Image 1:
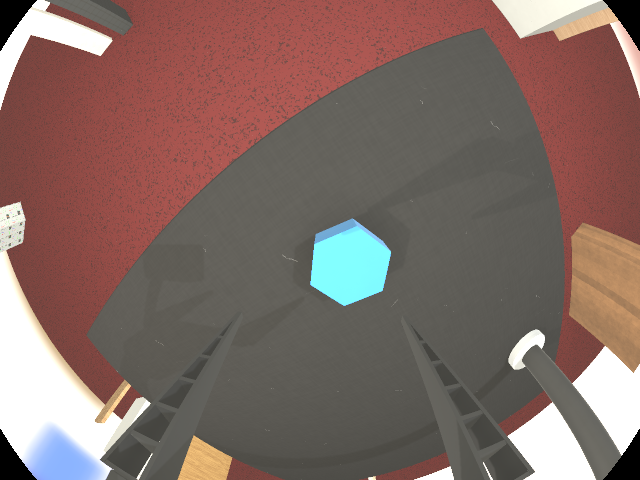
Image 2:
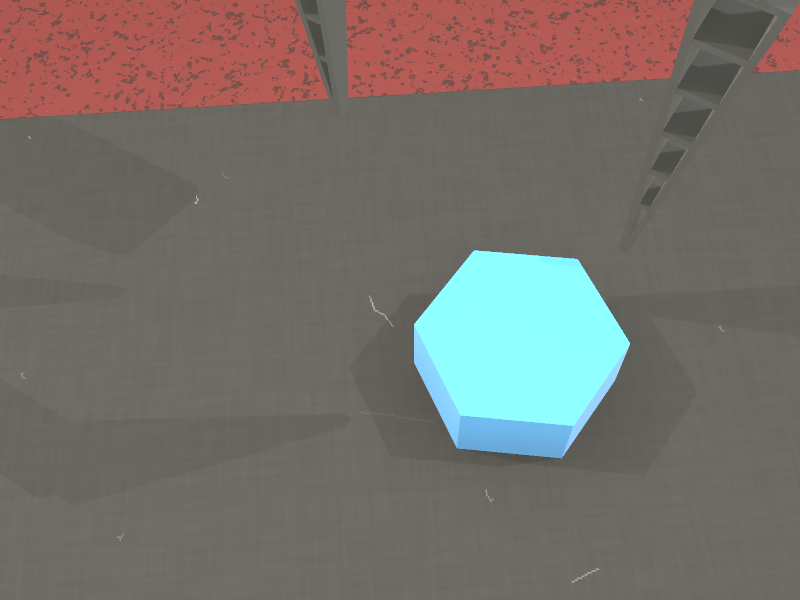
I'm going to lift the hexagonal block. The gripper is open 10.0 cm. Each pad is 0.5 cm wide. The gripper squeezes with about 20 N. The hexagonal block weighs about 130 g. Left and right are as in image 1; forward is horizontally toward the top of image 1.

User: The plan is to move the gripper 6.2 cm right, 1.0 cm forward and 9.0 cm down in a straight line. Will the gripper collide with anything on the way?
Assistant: Yes.
